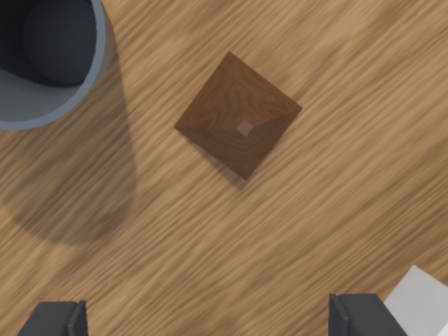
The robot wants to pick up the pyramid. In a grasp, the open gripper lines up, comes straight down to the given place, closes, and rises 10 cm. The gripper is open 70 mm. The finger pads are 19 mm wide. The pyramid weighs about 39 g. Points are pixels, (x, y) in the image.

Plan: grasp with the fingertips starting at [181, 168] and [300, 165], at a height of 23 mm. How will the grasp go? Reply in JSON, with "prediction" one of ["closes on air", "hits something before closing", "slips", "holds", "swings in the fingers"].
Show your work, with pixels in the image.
Way in: clear.
The fingers overlap it by 11 mm from their tips.
They meet a corner or a slope.
That's too steep for friction to hold.
Answer: {"prediction": "slips"}
